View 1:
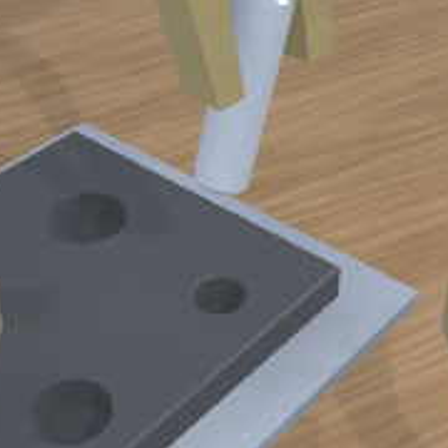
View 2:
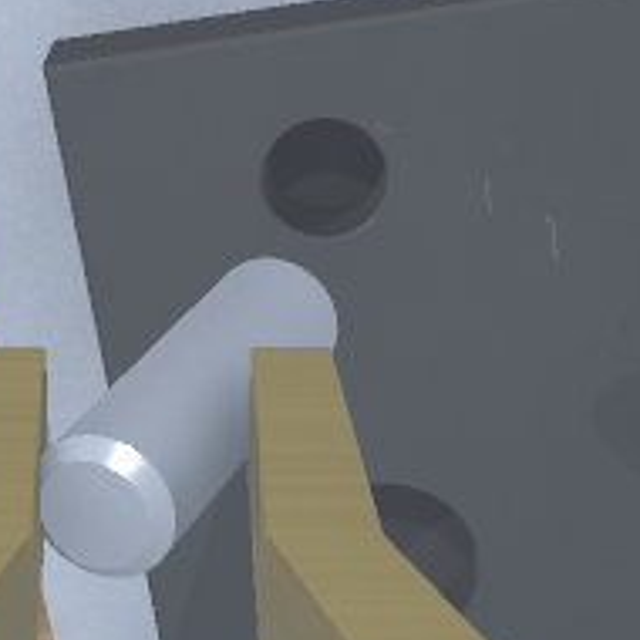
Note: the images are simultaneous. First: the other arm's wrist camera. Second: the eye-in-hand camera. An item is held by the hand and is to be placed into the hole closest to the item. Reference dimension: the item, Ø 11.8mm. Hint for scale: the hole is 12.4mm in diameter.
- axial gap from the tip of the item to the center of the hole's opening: 27.0 mm
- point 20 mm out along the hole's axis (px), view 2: (322, 254)
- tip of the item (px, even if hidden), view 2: (279, 314)
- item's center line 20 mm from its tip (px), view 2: (197, 403)
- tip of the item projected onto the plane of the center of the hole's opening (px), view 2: (288, 209)
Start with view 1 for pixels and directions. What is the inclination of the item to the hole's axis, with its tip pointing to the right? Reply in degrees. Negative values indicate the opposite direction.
-14
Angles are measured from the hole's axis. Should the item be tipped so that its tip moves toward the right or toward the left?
Its tip should move toward the right.
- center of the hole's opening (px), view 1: (218, 294)
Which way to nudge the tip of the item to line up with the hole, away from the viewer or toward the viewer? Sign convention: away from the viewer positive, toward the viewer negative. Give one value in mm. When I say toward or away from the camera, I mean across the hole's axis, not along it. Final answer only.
-4.7
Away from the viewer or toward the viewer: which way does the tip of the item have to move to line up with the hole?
toward
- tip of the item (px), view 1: (219, 185)
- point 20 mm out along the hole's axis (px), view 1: (216, 225)
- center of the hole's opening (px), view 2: (325, 180)
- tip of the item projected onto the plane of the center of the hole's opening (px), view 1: (222, 280)
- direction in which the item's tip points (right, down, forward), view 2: [0.39, -0.42, 0.82]
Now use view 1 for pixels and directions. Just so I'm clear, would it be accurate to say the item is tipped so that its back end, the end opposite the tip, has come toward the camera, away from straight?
No
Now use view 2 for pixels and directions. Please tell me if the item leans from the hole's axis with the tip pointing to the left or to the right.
right
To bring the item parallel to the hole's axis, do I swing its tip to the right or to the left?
left
